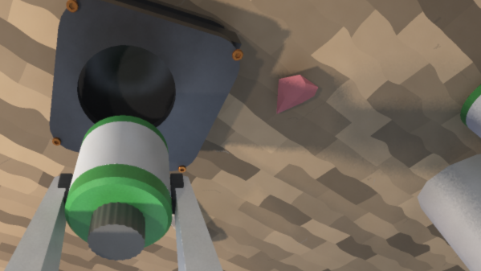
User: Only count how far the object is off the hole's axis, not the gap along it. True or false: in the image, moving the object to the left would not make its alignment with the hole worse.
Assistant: True

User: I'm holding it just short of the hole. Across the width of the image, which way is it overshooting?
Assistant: To the right.

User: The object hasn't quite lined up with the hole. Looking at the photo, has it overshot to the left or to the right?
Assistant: It has overshot to the right.

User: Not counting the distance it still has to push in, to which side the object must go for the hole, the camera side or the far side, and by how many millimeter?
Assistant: To the camera side, 20.2 mm.

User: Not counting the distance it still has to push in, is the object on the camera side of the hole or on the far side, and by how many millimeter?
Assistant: On the far side, 20.2 mm.

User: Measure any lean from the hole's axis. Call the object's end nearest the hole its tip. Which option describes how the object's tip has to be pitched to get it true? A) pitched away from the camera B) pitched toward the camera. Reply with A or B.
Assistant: B

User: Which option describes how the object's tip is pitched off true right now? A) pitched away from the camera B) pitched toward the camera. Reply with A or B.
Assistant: A
